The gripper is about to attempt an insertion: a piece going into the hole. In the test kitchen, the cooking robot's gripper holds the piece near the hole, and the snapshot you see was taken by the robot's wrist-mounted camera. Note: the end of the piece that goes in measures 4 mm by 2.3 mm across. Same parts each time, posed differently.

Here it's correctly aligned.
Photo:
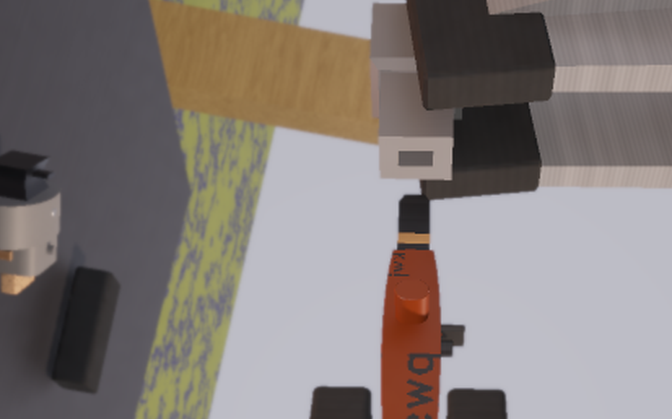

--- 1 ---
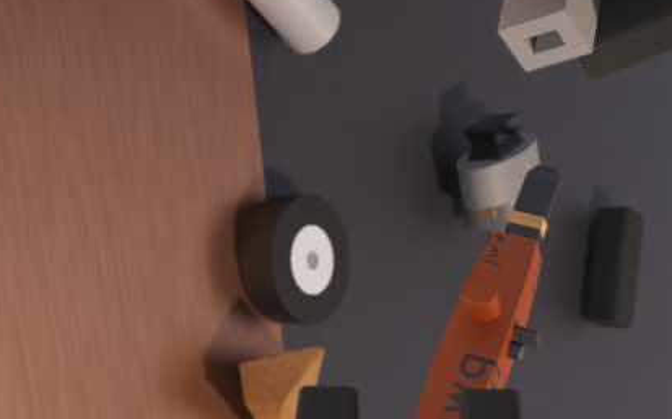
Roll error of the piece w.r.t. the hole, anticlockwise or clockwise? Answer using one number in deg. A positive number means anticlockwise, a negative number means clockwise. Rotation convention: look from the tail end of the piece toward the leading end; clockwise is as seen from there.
-23
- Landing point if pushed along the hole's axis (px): (570, 38)
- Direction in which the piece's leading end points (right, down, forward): [0.36, -0.91, 0.22]
